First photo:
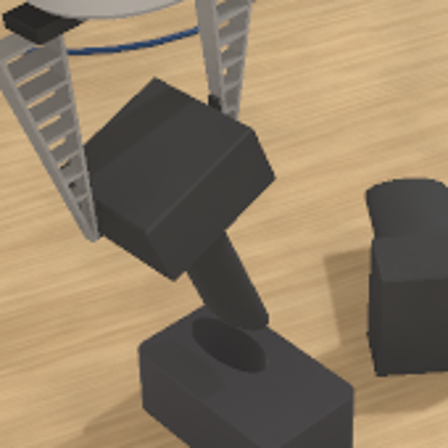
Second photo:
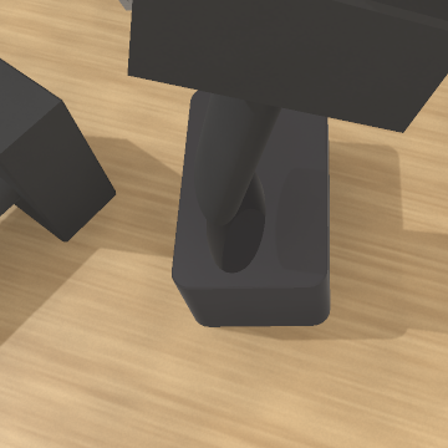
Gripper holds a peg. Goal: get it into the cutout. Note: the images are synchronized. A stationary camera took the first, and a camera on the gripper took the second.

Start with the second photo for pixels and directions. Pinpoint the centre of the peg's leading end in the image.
(221, 168)
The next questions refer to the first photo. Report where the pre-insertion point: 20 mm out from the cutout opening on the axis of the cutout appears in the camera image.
(227, 308)
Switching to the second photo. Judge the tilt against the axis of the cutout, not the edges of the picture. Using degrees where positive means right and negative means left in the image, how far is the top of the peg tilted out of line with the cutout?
19°
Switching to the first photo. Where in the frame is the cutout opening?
(228, 344)
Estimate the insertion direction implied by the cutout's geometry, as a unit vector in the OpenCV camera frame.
[0.05, 0.76, 0.64]
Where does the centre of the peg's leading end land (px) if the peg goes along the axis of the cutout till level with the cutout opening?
(234, 346)
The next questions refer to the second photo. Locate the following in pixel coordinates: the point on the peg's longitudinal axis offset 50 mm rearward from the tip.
(257, 59)
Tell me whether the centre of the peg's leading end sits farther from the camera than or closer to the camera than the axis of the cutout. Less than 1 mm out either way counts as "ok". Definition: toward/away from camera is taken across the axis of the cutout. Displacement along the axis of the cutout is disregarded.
Farther
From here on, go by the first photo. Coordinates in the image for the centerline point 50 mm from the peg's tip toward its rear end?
(193, 231)
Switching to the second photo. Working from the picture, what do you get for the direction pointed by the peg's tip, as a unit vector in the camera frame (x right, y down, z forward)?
[-0.30, 0.35, 0.89]
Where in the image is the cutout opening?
(236, 216)
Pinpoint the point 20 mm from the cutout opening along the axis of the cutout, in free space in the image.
(225, 182)
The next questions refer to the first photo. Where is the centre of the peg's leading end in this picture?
(233, 304)
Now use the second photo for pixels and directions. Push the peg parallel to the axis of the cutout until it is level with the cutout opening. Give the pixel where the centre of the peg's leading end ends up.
(233, 209)
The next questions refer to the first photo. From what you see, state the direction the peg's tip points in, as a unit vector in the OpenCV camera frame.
[0.35, 0.58, 0.74]
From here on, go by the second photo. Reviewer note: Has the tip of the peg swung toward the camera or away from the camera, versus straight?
The tip has swung 9° away from the camera.
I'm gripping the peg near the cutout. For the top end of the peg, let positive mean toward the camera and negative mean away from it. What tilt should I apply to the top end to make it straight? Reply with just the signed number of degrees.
-9
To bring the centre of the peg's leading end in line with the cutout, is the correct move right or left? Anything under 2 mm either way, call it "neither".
neither
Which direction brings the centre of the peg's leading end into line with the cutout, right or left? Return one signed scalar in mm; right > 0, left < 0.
0.2
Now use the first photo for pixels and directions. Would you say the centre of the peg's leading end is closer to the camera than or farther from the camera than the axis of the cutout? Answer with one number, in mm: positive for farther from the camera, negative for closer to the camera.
-1.3
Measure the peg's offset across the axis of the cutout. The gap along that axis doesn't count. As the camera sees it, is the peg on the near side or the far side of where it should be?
the near side
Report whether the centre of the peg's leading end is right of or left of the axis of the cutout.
Right
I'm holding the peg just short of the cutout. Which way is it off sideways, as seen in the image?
Right.
